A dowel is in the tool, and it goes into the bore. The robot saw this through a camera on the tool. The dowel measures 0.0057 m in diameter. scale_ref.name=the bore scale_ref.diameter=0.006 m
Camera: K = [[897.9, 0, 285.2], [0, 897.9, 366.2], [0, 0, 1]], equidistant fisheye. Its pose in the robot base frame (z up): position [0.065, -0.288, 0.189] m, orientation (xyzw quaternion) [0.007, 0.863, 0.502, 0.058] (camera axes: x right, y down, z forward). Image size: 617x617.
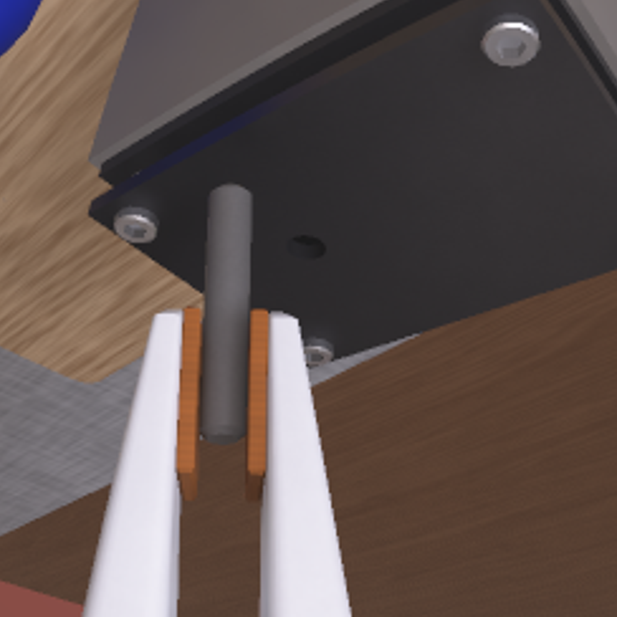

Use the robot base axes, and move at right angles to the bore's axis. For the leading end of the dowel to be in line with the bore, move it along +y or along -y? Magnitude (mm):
19.1 mm +y
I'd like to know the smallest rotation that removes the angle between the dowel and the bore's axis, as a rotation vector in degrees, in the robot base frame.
[7, 5, 0]
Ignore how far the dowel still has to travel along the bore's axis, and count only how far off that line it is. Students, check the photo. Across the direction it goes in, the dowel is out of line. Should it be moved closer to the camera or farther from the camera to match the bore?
Farther
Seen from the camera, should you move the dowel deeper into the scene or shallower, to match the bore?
Deeper
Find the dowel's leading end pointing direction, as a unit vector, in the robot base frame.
[0.08, -0.12, -0.99]
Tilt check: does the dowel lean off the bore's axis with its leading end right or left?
left
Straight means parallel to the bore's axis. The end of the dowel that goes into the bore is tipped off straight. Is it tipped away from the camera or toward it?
toward
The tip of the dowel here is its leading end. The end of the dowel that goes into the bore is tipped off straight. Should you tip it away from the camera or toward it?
away
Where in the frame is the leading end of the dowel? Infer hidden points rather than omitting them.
(230, 191)
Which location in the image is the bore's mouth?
(306, 247)
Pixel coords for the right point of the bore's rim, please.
(325, 250)
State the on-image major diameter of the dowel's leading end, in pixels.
29
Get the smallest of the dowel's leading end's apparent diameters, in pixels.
16
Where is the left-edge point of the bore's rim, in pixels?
(286, 245)
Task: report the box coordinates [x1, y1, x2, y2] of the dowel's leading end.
[216, 183, 245, 199]
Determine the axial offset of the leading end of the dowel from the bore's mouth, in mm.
5.5
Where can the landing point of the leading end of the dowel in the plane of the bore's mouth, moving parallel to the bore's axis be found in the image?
(236, 161)
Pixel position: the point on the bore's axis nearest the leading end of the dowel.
(303, 277)
